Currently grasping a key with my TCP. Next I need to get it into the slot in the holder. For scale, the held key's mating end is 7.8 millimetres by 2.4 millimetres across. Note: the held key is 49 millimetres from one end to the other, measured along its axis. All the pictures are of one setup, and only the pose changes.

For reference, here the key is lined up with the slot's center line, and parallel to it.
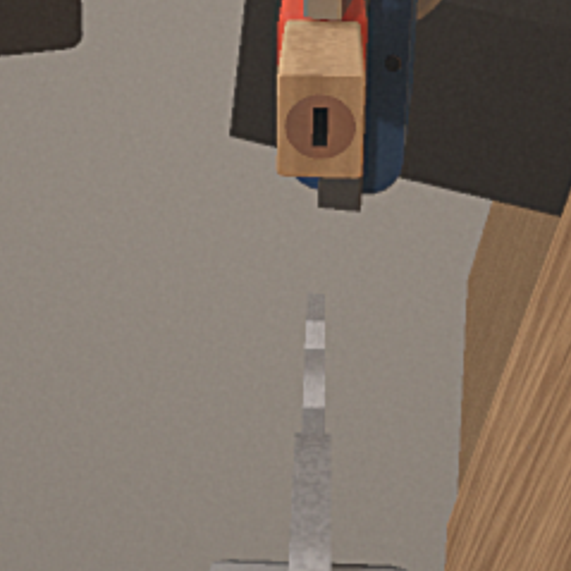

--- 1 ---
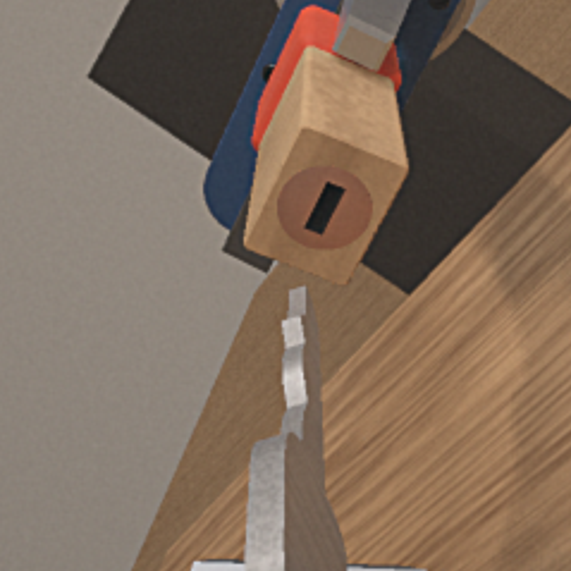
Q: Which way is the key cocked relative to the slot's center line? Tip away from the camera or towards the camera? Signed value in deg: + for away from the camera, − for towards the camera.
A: -1
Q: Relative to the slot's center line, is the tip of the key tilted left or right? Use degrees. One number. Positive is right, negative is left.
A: -2
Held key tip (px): [300, 294]
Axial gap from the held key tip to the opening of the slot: 9.6 mm

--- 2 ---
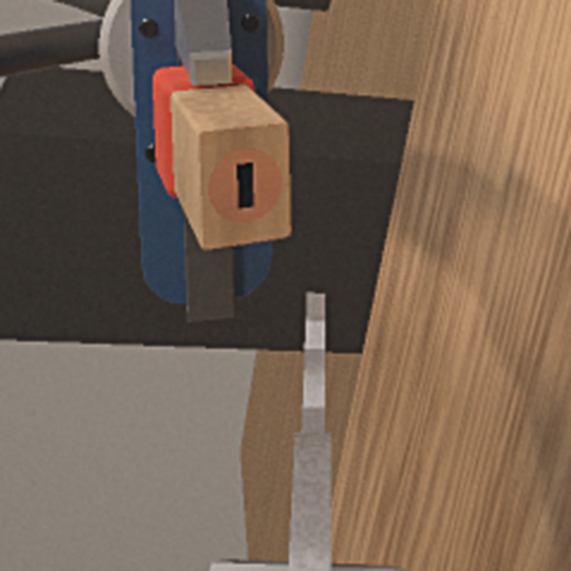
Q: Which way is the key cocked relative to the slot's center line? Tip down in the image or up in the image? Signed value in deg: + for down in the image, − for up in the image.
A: -11
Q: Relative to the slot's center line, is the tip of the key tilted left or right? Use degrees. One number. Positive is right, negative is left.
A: +19
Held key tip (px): [316, 300]
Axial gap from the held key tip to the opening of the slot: 40.4 mm

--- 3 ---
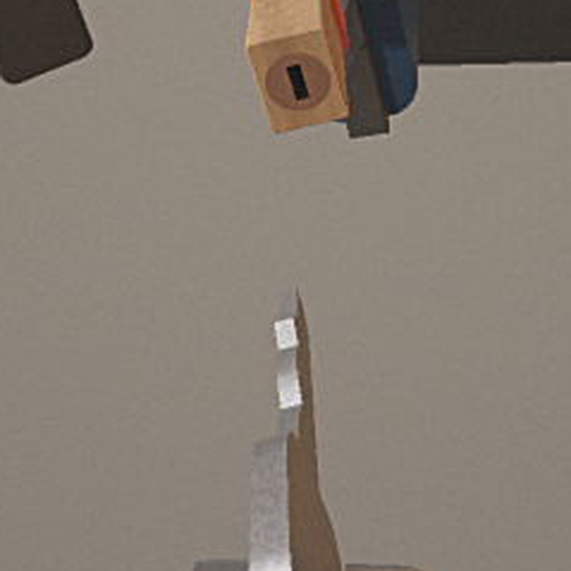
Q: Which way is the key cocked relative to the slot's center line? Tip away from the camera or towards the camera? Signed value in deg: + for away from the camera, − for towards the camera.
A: +5
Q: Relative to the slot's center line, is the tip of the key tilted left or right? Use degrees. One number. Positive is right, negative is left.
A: -2
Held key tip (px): [290, 297]
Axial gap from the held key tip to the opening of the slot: 65.1 mm

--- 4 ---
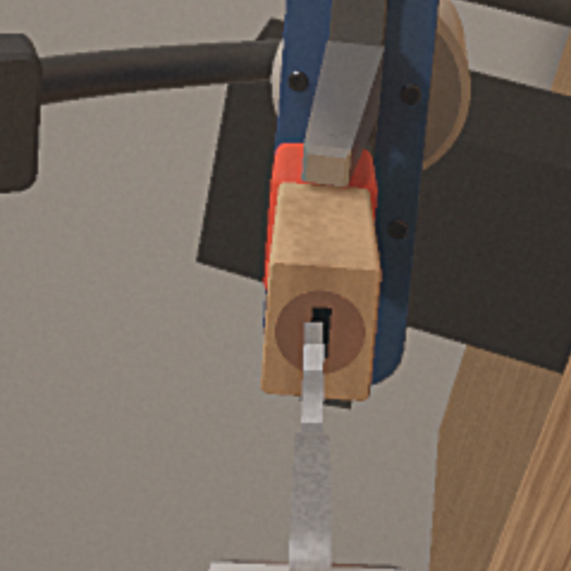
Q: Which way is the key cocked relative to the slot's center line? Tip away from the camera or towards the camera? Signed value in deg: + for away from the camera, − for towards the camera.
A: -1
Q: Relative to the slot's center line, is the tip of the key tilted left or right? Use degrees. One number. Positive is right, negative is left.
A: 0
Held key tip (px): [313, 330]
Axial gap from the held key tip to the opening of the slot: 11.9 mm

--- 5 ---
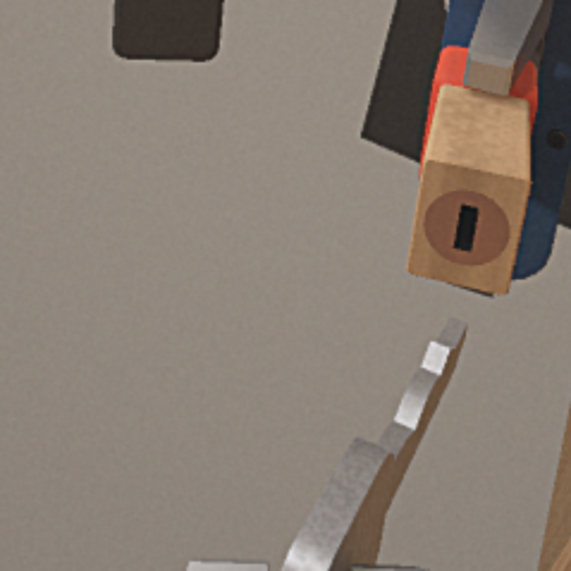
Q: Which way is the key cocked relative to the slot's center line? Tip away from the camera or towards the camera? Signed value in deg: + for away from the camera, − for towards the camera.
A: 0
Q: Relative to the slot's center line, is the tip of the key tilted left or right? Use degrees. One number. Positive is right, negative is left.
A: +13
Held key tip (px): [457, 326]
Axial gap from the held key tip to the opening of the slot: 26.7 mm

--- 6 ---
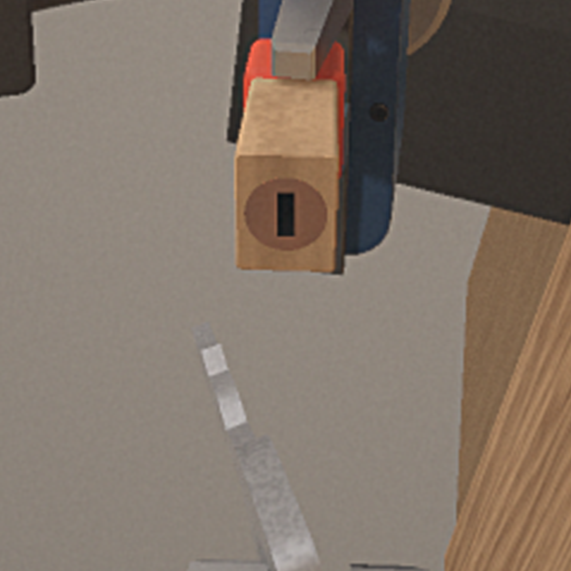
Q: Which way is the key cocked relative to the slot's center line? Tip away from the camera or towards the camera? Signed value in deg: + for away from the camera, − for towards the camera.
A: +8
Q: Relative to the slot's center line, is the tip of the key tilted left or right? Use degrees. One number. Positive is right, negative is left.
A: -19
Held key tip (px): [201, 331]
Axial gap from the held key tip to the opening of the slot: 27.6 mm

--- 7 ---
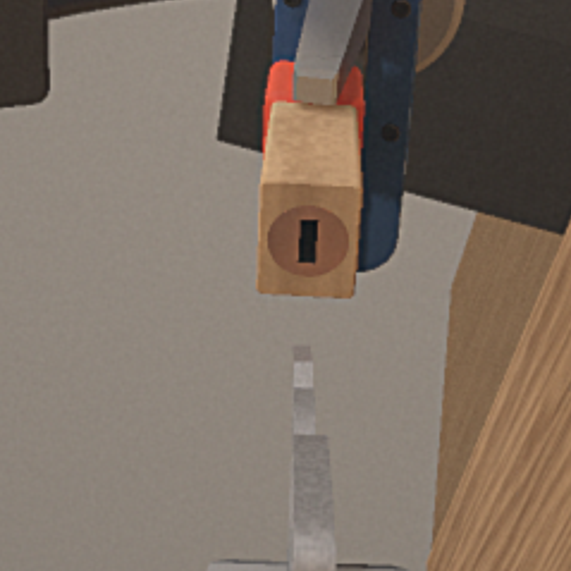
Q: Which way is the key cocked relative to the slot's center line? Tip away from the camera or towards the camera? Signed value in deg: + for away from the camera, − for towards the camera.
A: +12
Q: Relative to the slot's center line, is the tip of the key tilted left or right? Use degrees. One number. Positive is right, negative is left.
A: -2
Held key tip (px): [301, 353]
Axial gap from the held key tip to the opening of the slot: 26.4 mm
